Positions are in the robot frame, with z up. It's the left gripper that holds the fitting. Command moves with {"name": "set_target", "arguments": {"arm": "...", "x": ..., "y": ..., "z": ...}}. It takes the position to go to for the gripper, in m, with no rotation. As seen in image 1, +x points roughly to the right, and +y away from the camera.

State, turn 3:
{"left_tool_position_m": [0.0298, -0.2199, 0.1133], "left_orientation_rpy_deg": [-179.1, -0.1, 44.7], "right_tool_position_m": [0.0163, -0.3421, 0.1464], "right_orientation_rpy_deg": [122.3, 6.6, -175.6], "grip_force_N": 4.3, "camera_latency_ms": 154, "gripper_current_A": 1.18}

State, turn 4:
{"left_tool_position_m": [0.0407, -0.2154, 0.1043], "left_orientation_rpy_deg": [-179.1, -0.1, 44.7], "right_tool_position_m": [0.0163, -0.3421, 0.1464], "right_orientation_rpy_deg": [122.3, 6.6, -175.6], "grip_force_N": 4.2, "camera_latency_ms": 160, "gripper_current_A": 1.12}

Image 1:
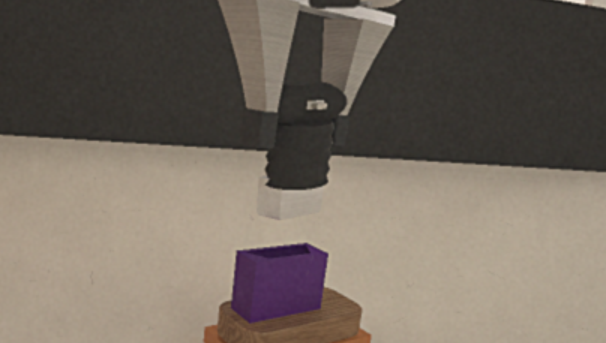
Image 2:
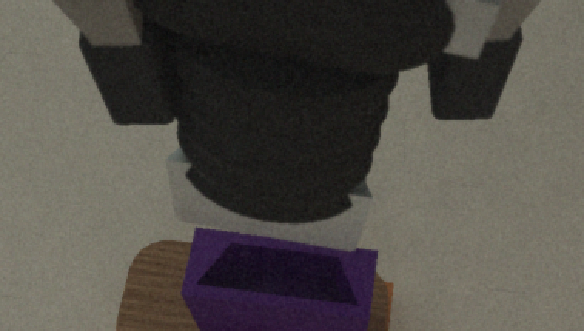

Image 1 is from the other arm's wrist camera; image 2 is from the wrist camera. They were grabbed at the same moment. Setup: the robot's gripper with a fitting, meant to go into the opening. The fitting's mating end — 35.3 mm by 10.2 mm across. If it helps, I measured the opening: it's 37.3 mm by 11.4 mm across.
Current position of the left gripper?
[0.0407, -0.2154, 0.1043]
